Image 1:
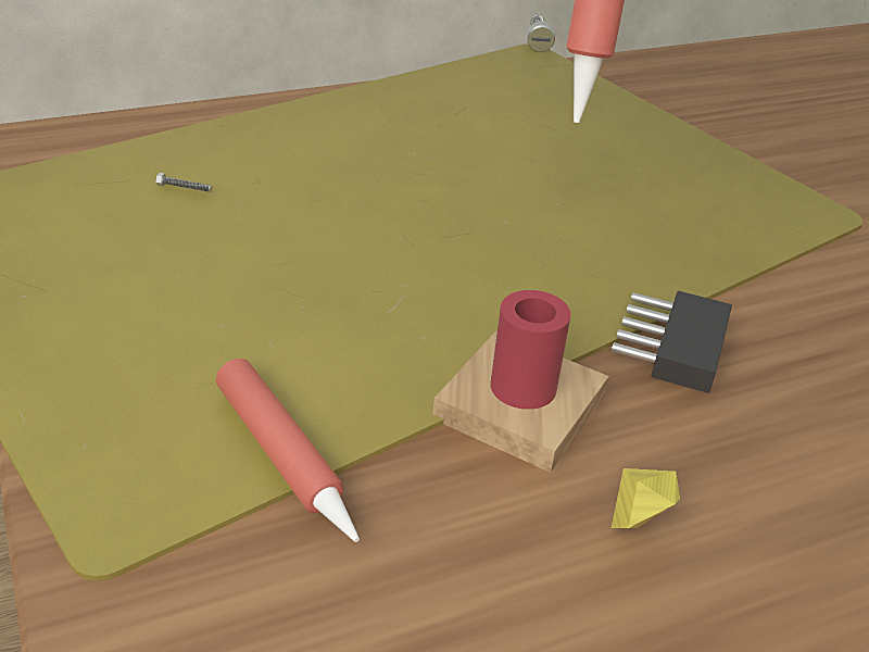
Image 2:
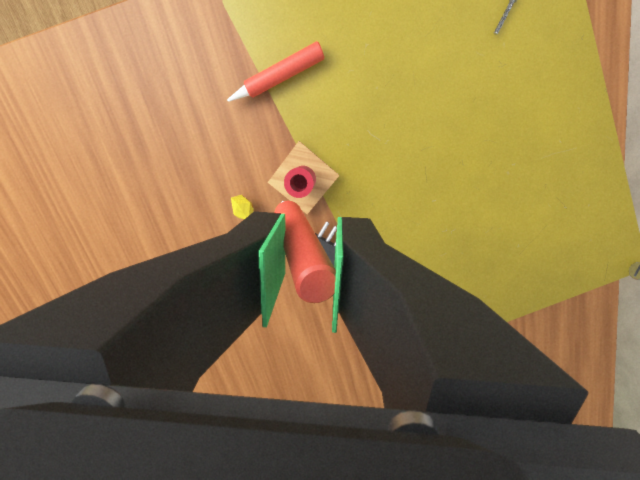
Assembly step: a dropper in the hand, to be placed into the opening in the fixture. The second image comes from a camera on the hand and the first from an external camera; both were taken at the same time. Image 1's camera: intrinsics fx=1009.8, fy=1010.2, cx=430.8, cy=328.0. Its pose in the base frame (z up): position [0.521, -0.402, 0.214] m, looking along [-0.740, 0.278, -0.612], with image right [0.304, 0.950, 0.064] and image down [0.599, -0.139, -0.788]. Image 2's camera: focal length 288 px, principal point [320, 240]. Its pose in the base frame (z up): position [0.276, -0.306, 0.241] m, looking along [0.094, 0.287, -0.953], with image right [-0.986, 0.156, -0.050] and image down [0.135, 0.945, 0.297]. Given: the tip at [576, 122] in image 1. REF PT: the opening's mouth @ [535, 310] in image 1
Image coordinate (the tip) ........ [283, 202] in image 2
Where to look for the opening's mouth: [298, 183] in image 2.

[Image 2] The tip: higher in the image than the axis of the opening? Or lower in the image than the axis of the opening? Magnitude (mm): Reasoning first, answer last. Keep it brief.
Tip at [283, 202], opening at [298, 183]
Gap along the axis ≈ 61.4 mm
Pushed straight in, it lands at [298, 187]
Its miss has a component of 4.1 px toward the bottom of the picture
Scale that way ≈ 1.44 px/mm
Offset = 4.1 / 1.44 = 2.8 mm
Answer: 2.8 mm lower
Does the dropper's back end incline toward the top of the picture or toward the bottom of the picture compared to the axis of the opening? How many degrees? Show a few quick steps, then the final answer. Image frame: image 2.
Tip at [283, 202]
50 mm back along its center line: [300, 243]
If it were straight, that would be at [257, 227]
The difference has a component of 17.2 px toward the bottom of the picture
At about 2.79 px/mm, that's 17.2 / 2.79 = 6.2 mm
Its back end leans asin(6.2 / 50) = 7° that way, so its tip points toward the top of the picture
Answer: 7° down
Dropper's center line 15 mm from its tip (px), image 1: [587, 63]
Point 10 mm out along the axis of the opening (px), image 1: [539, 283]
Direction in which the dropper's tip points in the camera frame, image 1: [-0.14, 0.93, 0.34]
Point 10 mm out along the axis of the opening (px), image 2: [296, 184]
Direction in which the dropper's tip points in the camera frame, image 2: [-0.23, -0.40, 0.88]
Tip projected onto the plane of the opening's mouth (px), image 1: [545, 310]
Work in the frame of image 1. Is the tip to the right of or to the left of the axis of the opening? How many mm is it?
2.8 mm right
